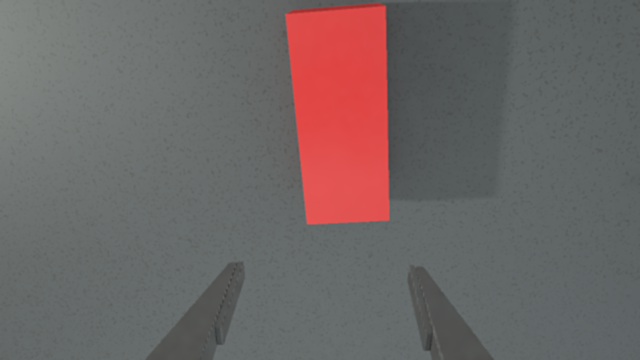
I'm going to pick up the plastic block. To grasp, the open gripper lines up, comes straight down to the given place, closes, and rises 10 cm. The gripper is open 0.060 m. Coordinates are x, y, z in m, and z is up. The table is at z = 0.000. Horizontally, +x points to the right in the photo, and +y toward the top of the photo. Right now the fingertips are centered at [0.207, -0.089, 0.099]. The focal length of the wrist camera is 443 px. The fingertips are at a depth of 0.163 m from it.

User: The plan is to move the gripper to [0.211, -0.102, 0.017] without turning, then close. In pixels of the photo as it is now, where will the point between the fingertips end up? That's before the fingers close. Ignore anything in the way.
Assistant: [338, 202]

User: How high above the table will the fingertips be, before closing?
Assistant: 0.017 m

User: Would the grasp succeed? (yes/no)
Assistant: yes

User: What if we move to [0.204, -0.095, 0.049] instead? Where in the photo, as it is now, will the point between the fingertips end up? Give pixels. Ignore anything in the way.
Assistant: [324, 218]

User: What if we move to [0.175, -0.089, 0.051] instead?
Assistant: [260, 209]

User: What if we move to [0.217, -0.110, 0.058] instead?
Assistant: [350, 257]

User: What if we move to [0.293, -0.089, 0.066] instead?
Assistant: [530, 229]

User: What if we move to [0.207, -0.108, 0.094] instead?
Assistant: [325, 304]

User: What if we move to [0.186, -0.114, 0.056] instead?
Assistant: [284, 260]

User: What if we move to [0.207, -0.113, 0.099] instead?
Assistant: [325, 322]

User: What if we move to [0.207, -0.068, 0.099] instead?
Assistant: [326, 221]
